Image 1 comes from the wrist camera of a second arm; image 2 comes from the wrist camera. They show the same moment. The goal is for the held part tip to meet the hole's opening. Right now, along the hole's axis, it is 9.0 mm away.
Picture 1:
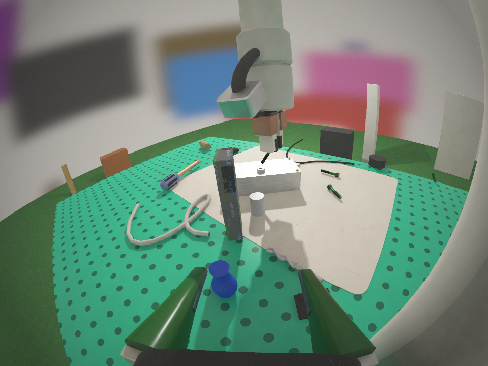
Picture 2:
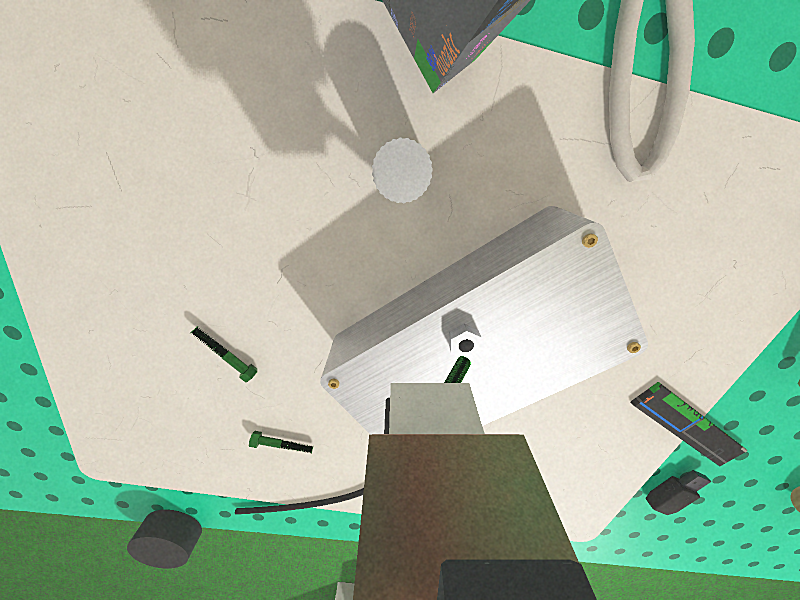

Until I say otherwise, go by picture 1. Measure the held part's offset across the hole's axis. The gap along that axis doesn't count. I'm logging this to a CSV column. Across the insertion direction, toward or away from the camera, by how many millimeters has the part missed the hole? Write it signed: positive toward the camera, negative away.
1

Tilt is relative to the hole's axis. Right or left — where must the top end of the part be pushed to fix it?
It must be pushed to the left.

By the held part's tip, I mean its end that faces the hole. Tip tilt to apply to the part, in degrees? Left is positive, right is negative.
-34°

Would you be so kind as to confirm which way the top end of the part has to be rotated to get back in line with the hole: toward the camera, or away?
Away

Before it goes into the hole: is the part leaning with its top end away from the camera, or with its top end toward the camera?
toward

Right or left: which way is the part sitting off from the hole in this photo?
right

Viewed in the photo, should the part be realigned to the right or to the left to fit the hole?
Left

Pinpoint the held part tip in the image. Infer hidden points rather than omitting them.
(261, 163)

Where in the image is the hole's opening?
(260, 168)

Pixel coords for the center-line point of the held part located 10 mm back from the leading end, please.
(265, 157)

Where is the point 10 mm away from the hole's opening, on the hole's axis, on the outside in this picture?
(260, 162)

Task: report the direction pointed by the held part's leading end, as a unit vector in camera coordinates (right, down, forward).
[-0.47, 0.74, 0.47]

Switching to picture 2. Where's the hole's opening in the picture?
(466, 345)

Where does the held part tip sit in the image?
(464, 360)

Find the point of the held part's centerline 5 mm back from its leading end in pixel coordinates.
(459, 371)

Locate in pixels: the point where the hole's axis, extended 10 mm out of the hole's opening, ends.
(471, 362)

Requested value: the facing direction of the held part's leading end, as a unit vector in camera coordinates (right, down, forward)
[0.51, -0.57, 0.64]

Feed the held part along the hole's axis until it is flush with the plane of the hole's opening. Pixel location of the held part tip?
(460, 346)

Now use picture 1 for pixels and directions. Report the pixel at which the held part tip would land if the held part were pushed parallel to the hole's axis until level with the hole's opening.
(262, 168)
